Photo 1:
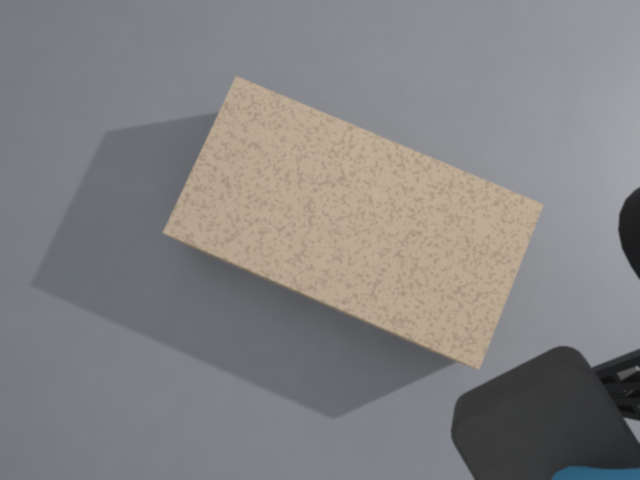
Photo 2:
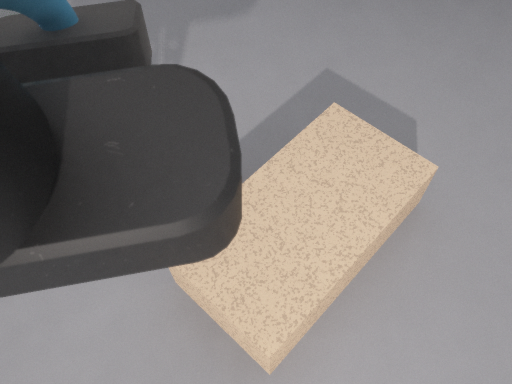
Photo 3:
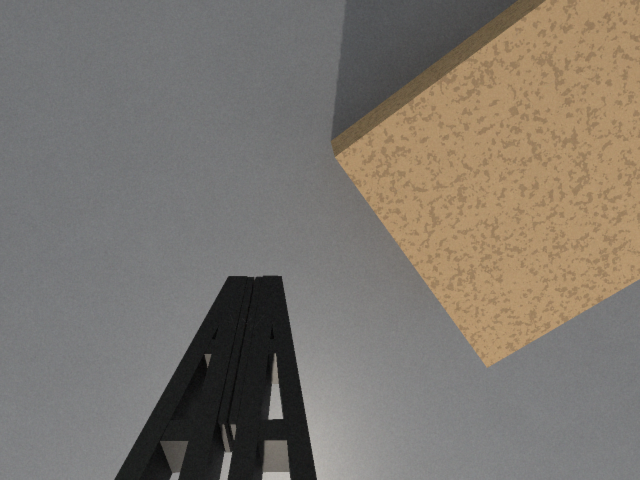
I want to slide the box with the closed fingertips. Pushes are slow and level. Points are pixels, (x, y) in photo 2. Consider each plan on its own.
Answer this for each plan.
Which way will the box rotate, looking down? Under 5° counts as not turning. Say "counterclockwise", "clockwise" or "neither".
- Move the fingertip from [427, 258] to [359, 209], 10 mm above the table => counterclockwise
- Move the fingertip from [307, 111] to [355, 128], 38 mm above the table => clockwise
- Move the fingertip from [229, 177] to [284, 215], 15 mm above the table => neither
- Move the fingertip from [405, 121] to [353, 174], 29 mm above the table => neither
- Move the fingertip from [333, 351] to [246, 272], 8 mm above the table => clockwise
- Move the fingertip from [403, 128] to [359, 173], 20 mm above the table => neither
